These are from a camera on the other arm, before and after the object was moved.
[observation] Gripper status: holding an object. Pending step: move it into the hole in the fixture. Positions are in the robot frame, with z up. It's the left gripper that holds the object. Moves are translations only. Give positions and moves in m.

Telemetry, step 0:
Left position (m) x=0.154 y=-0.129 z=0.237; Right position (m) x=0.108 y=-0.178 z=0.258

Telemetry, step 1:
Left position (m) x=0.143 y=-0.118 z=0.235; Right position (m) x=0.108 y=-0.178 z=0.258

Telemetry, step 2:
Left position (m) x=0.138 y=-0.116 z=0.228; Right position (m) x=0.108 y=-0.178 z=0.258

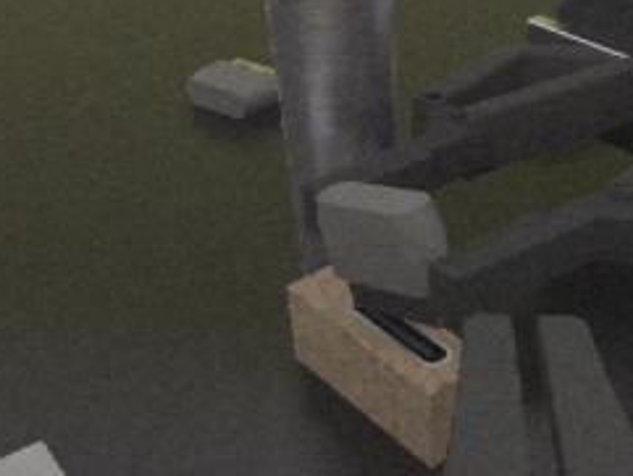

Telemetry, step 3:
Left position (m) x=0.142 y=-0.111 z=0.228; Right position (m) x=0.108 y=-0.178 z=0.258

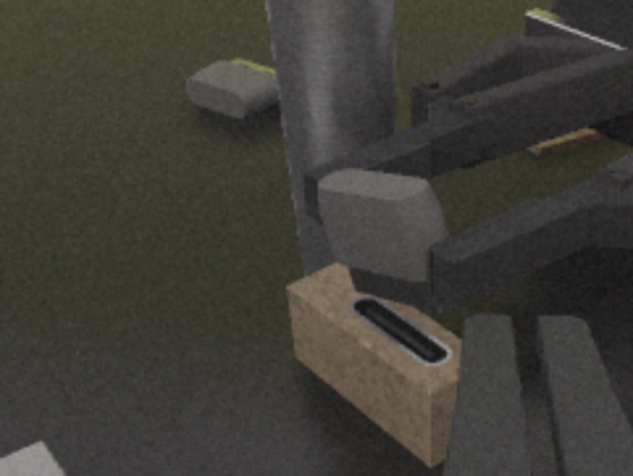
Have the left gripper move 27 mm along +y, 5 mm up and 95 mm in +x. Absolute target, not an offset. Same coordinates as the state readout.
x=0.237 y=-0.084 z=0.233
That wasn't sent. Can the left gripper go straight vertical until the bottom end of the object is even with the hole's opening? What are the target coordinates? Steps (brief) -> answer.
Now at x=0.142 y=-0.111 z=0.228
Move by x=0.000 y=0.000 z=-0.011
x: 0.142 + 0.000 = 0.142
y: -0.111 + 0.000 = -0.111
z: 0.228 - 0.011 = 0.217
So: x=0.142 y=-0.111 z=0.217
